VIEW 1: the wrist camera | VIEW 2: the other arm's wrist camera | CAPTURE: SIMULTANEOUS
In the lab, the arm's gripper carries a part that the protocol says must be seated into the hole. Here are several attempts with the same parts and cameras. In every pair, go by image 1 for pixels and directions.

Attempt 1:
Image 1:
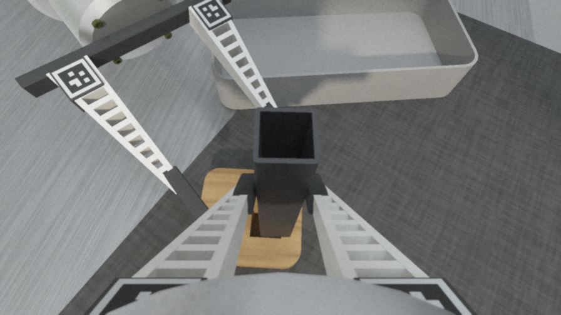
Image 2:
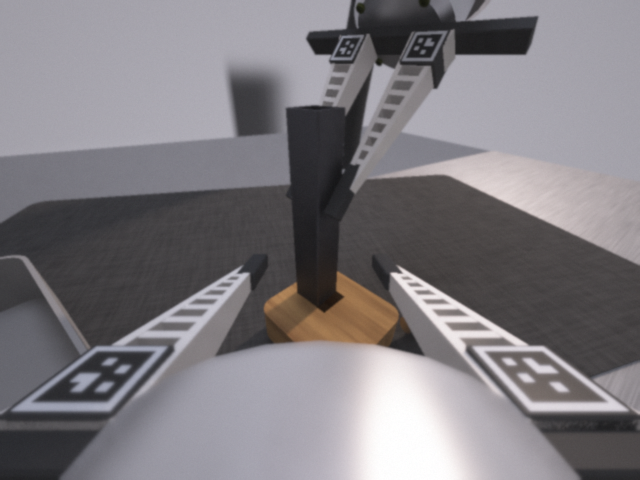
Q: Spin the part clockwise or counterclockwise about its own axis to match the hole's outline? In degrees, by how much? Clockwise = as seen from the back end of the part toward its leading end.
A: Clockwise, 3 deg
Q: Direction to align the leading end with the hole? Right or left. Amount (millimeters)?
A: Left, 6.2 mm
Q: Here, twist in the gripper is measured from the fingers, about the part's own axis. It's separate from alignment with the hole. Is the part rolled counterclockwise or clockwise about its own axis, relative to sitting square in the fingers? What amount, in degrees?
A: 0 deg
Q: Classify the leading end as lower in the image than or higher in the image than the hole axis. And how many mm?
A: Higher, 0.1 mm
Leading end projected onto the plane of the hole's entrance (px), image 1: (275, 221)

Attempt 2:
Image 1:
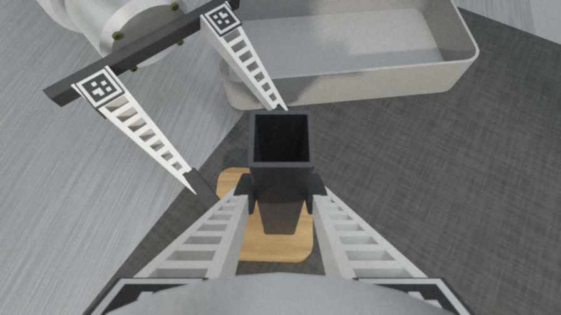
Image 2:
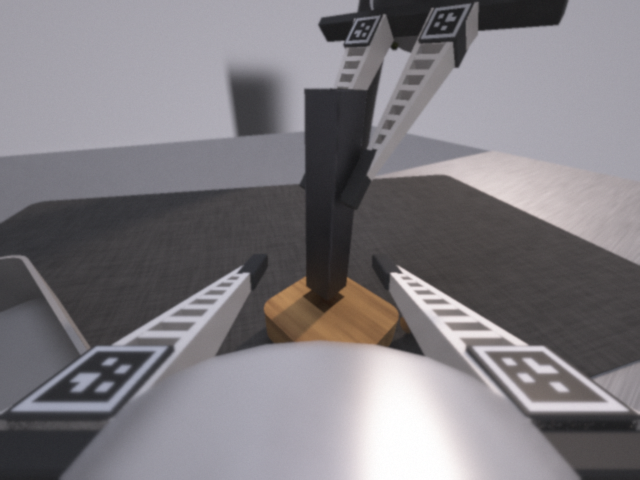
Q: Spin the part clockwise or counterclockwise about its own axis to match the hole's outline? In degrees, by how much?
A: Clockwise, 2 deg
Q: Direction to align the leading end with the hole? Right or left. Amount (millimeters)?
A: Left, 0.5 mm
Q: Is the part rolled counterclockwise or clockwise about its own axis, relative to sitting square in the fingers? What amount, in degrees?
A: 0 deg
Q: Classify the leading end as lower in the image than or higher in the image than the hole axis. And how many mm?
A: Lower, 2.8 mm
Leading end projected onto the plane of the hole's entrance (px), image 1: (279, 222)
